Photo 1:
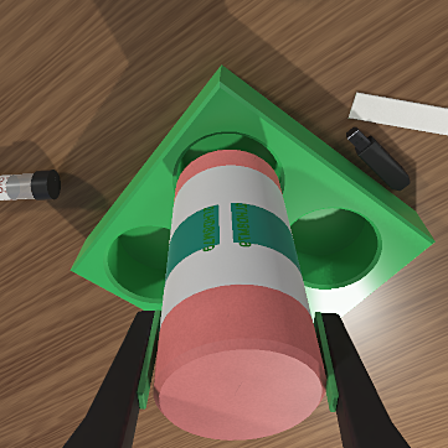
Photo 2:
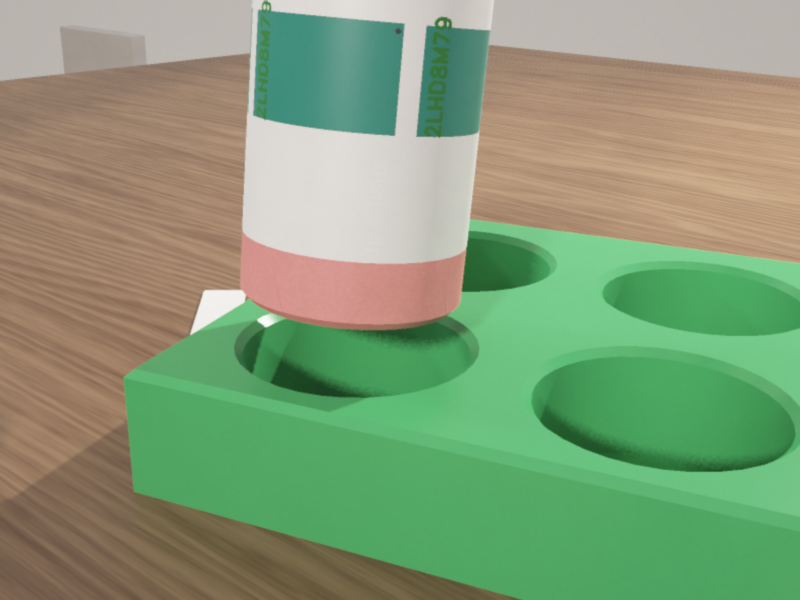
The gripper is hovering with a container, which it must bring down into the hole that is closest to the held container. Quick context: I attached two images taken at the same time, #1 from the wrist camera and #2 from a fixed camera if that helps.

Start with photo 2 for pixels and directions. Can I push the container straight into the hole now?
No. Tilt the container's back end 4 degrees left and 4 degrees to the near side, pivoting on its leading end. Shift the container 1.8 mm right. Then slide it straight in.
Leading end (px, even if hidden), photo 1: [228, 192]
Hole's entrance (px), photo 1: [228, 182]
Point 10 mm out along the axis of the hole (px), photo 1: [228, 192]
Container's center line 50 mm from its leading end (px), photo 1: [232, 264]
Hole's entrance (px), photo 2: [357, 343]
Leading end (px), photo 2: [350, 297]
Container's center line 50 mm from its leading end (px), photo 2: [366, 89]
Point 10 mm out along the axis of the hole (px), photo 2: [357, 305]
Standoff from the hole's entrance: 12.3 mm
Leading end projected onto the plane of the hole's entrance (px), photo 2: [350, 343]
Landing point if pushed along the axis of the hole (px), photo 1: [228, 180]
